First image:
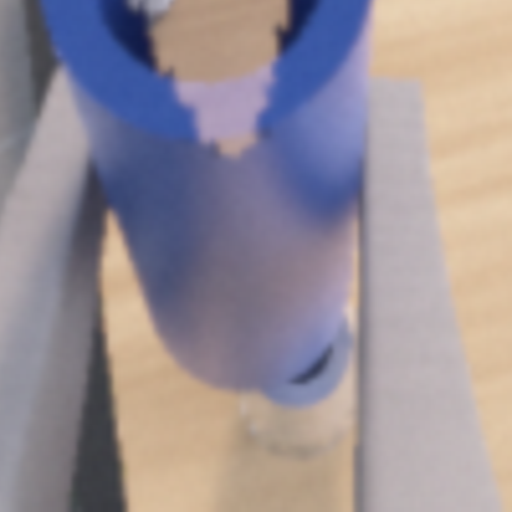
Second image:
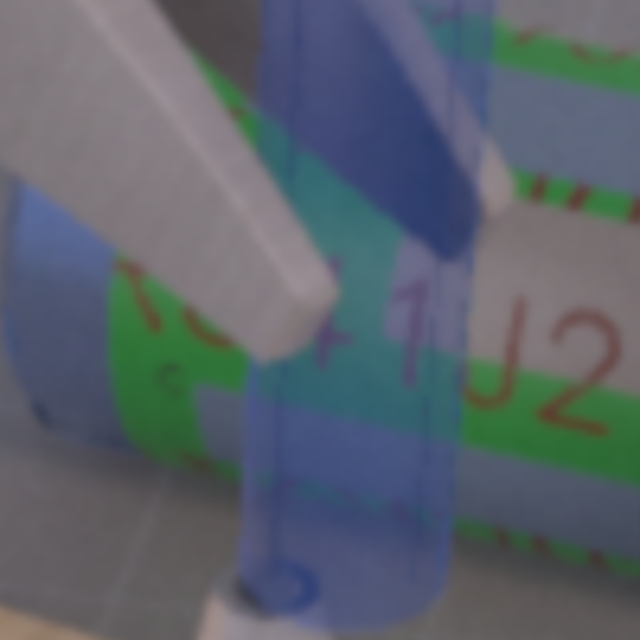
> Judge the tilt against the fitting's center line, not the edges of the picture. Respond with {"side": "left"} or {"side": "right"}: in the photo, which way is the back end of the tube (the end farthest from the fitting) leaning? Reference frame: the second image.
{"side": "right"}
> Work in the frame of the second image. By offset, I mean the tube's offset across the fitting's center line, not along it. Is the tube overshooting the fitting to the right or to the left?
right
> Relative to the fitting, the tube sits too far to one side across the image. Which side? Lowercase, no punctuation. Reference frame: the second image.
right
